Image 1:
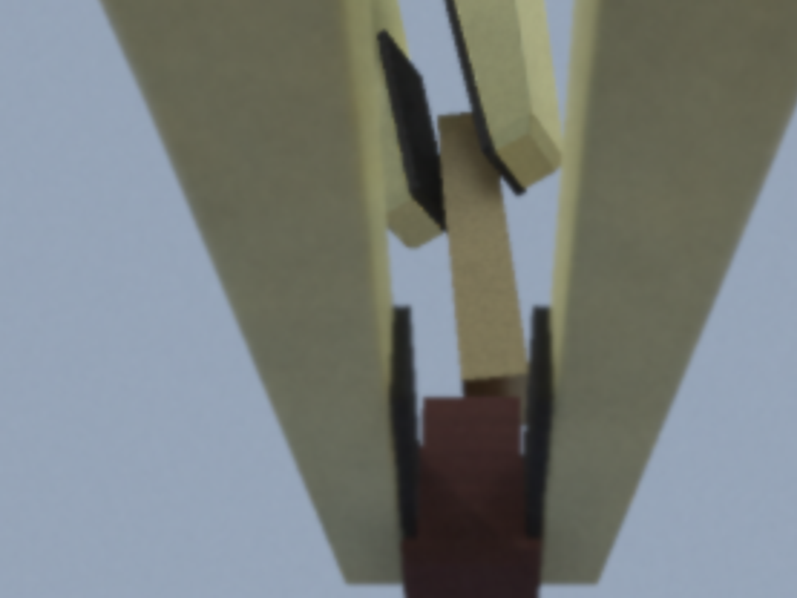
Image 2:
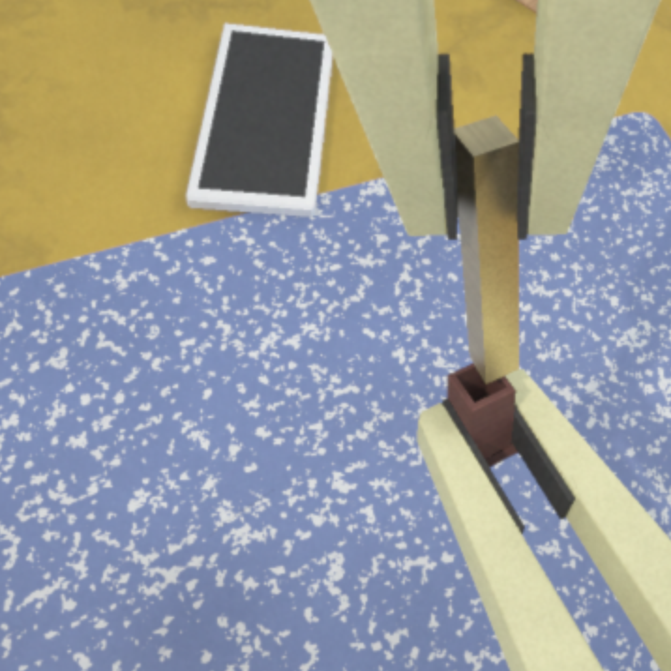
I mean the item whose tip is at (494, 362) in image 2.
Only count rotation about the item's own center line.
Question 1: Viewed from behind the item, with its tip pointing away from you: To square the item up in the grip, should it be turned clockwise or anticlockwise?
Clockwise
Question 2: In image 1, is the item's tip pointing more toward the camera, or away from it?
Toward
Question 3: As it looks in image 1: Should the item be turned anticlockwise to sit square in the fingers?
Yes
